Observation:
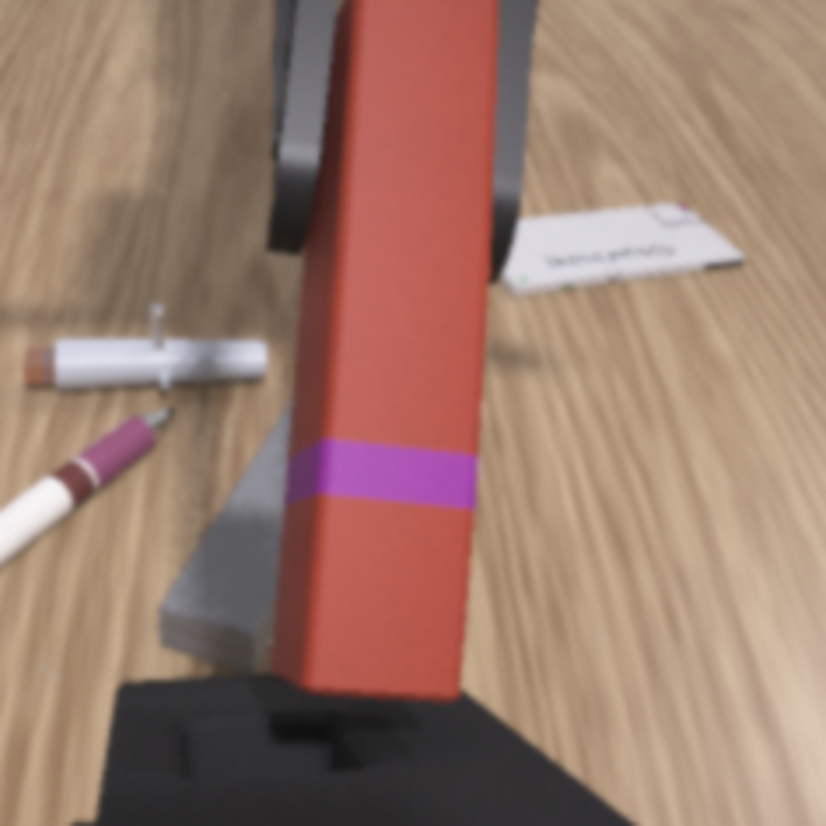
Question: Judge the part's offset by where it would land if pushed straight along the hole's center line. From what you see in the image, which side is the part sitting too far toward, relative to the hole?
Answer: The right
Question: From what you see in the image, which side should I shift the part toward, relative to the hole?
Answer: The left
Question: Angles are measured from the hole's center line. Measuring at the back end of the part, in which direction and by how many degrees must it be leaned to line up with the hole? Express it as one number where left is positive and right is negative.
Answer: +7°
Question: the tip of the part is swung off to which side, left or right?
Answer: left
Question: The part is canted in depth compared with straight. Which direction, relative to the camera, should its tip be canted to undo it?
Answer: Away from the camera
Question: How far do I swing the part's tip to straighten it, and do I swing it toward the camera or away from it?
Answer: 8°, away from the camera
